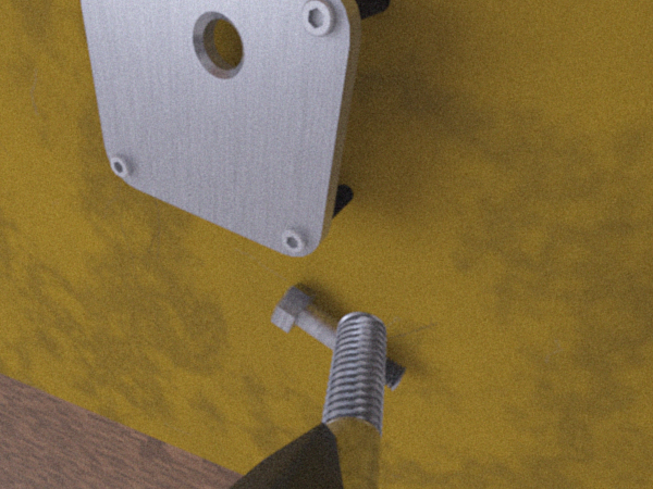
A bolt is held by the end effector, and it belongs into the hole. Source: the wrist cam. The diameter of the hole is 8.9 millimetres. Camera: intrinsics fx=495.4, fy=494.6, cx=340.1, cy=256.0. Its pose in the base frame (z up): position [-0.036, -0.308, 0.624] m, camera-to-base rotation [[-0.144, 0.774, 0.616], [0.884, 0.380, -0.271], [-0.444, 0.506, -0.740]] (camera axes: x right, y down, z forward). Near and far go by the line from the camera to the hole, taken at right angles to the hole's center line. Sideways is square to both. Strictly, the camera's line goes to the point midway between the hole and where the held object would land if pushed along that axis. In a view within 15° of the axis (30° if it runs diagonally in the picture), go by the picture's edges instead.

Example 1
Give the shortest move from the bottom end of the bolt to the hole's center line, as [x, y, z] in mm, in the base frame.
[-28.0, -44.2, 0.0]
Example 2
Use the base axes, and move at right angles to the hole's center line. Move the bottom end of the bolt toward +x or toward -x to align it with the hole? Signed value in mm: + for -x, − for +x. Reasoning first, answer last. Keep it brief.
Move toward the bottom of the picture ≈ -51.8 mm, along [0.64, 0.77, 0.00]
Move further from the camera ≈ 7.0 mm, along [0.77, -0.64, 0.00]
x: -51.8 × 0.64 + 7.0 × 0.77 = -27.8 mm
So: +27.8
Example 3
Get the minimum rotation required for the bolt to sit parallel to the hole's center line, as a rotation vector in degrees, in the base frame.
[20, 2, 0]
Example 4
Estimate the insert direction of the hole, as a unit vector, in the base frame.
[0.00, 0.00, -1.00]
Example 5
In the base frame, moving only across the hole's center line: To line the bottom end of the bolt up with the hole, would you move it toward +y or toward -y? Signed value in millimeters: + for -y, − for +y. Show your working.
Move toward the bottom of the picture ≈ -51.8 mm, along [0.64, 0.77, 0.00]
Move further from the camera ≈ 7.0 mm, along [0.77, -0.64, 0.00]
y: -51.8 × 0.77 + 7.0 × -0.64 = -44.4 mm
So: +44.4
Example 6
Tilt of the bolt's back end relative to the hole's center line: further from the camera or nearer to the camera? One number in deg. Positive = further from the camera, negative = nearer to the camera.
-15
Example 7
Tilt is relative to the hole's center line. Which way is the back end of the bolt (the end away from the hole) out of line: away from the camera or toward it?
Toward it
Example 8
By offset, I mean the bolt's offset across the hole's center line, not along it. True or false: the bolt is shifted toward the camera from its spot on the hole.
True
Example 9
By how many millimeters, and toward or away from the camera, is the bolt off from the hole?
7.0 mm toward the camera.
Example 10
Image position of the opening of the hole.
(218, 46)
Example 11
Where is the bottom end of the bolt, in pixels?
(362, 329)
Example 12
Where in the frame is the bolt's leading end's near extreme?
(380, 318)
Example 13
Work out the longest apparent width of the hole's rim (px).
54
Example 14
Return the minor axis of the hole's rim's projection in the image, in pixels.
37
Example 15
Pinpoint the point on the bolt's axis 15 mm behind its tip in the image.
(353, 406)
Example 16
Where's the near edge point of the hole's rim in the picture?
(231, 30)
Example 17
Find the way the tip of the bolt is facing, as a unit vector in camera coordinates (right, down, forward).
[0.11, -0.57, 0.81]
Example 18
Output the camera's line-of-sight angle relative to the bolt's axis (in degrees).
44
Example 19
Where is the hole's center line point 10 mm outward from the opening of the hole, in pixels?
(180, 58)
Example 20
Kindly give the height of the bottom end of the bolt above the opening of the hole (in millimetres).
21.6
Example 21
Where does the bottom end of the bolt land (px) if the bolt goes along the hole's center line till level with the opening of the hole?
(408, 259)
